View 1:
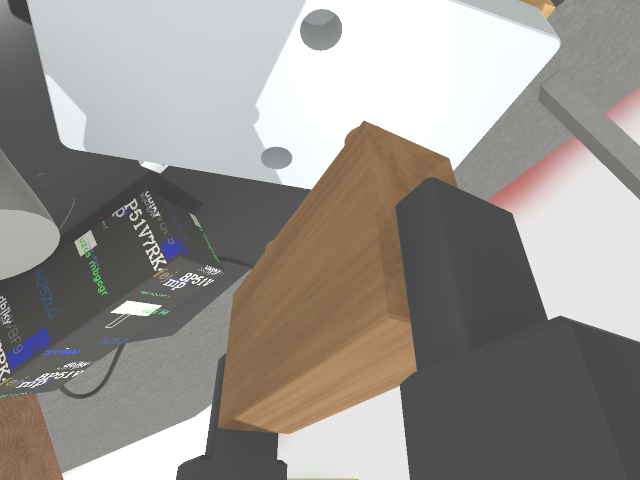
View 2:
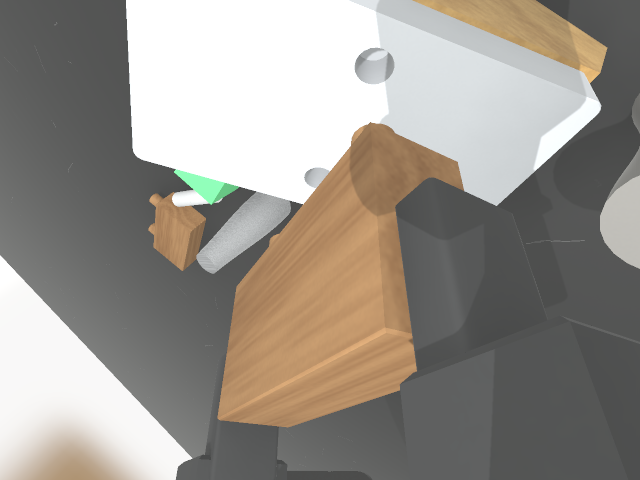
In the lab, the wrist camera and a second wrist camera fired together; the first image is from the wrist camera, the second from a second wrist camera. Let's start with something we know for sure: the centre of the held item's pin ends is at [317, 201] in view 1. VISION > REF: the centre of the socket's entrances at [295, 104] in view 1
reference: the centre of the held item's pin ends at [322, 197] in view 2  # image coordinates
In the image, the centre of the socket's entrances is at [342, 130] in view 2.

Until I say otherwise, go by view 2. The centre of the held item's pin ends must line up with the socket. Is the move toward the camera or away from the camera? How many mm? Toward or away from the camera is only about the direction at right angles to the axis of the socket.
Away, 4.3 mm

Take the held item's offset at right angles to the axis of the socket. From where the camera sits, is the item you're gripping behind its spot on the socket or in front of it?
In front

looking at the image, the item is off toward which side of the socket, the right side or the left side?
the left side

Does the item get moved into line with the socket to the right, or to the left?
right

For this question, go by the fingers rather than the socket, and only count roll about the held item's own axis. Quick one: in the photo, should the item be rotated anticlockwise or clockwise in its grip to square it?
It should be rotated clockwise in its grip.

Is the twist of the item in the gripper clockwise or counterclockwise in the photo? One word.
counterclockwise

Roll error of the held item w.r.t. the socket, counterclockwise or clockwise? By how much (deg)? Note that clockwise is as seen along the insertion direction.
Clockwise, 9°

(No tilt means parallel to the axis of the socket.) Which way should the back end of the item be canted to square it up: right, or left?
It should be canted left.

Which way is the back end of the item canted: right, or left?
It's canted right.

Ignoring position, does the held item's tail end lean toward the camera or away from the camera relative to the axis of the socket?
Away

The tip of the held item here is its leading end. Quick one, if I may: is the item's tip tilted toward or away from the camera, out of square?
Toward
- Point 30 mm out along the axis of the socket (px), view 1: [300, 191]
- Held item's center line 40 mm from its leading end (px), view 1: [320, 371]
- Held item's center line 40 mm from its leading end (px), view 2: [319, 372]
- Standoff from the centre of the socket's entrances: 29.8 mm
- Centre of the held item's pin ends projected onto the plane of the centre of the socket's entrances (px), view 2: [329, 116]
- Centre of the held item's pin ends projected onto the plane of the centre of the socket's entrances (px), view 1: [310, 116]

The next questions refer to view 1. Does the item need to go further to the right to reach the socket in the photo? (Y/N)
N

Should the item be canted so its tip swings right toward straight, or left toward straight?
Left

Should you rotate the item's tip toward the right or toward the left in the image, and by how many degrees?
Toward the left, 3°
